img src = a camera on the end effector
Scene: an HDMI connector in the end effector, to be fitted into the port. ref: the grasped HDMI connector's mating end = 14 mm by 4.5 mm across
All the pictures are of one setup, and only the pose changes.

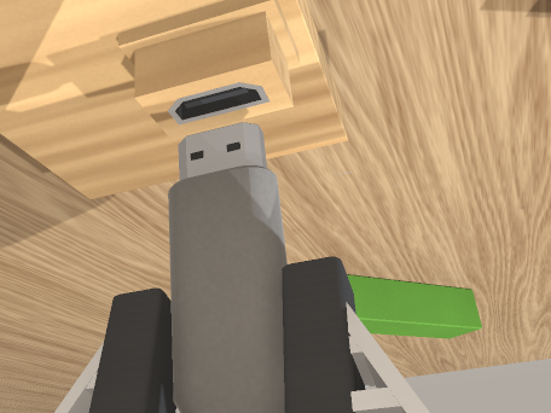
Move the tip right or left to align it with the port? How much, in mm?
0.0 mm

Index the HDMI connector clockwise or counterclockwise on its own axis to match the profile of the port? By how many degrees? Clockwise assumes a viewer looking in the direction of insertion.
0 degrees

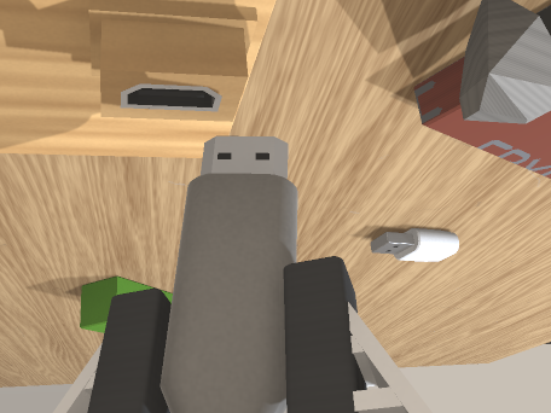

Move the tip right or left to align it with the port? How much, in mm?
left, 12.1 mm

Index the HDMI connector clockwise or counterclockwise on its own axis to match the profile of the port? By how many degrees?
clockwise, 15 degrees

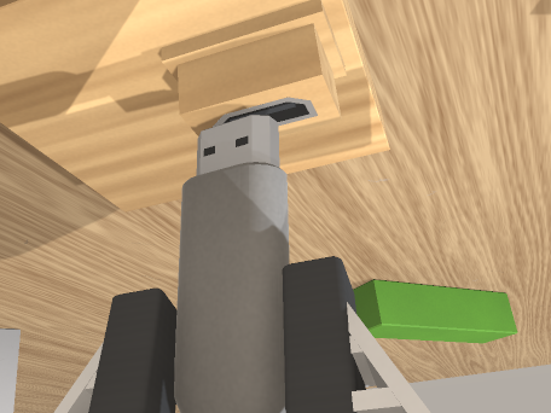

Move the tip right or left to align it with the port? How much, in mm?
right, 4.8 mm

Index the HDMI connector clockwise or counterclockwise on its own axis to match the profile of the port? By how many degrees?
clockwise, 14 degrees

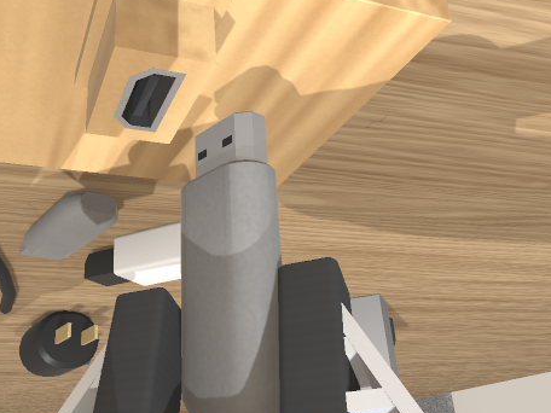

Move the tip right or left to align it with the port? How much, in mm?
left, 12.1 mm

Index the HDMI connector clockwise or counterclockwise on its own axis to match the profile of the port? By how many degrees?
counterclockwise, 19 degrees

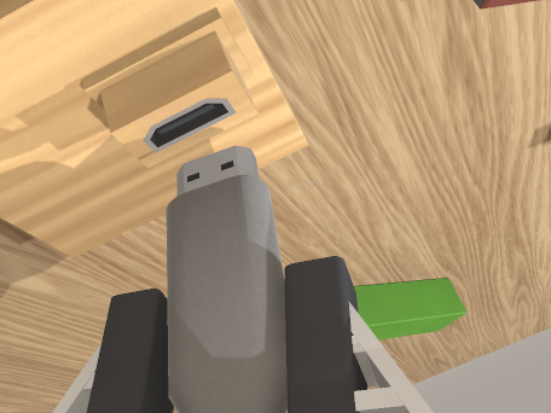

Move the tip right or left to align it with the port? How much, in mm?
left, 2.3 mm

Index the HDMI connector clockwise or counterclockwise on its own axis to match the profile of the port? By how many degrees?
counterclockwise, 1 degree

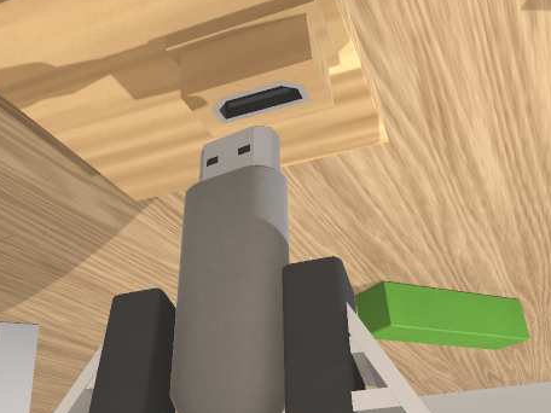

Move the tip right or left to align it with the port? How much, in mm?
right, 4.2 mm

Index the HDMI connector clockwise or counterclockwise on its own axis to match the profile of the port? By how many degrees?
clockwise, 11 degrees
